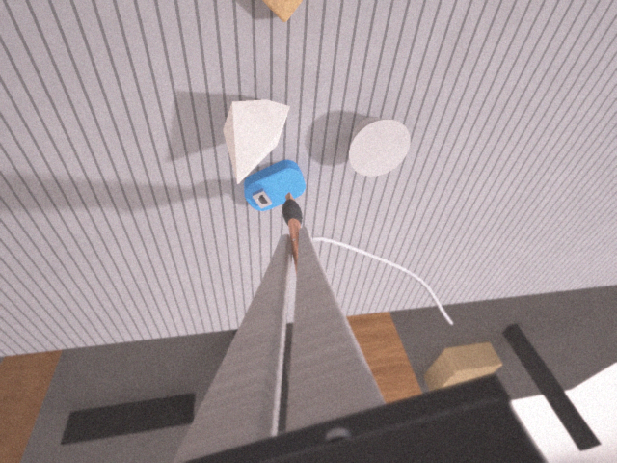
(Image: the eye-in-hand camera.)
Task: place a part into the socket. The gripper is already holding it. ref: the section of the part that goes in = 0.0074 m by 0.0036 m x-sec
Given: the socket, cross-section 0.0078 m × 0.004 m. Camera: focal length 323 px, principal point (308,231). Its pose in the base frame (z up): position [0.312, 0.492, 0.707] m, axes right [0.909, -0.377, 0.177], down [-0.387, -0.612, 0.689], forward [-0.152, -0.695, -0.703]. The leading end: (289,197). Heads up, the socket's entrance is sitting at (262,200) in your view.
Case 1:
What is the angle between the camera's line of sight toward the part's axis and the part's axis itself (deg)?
39°

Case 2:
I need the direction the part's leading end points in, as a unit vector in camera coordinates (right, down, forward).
[-0.15, -0.70, 0.70]

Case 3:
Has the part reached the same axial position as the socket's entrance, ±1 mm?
no

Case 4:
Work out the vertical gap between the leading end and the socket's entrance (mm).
10.8 mm

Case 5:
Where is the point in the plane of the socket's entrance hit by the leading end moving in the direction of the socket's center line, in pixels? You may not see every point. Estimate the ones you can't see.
(287,186)

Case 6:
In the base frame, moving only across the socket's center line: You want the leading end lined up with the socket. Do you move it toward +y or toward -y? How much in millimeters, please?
-y, 1.9 mm

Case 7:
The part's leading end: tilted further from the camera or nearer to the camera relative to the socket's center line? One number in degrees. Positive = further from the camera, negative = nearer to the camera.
-1

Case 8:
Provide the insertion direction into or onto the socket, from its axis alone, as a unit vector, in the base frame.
[0.00, 0.00, -1.00]

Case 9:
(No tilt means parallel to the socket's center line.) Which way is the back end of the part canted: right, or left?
It's canted left.

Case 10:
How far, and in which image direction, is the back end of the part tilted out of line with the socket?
2° to the left

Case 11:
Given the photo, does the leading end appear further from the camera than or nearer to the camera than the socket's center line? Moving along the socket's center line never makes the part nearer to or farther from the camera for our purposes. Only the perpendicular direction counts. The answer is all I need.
nearer

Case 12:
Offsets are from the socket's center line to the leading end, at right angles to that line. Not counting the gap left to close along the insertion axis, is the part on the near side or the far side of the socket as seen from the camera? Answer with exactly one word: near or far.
near

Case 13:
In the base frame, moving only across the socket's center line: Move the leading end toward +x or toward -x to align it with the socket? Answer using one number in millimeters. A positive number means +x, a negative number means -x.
-18.0

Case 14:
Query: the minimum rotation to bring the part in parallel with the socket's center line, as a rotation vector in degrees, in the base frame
[0, 2, 0]
